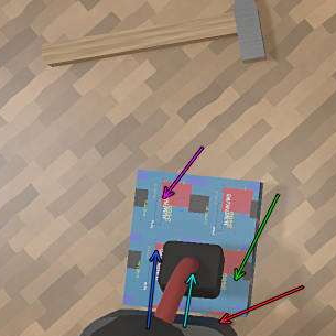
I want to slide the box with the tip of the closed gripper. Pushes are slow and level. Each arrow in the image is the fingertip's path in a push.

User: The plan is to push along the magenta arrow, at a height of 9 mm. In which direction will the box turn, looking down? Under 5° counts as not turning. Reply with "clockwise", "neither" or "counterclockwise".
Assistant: counterclockwise
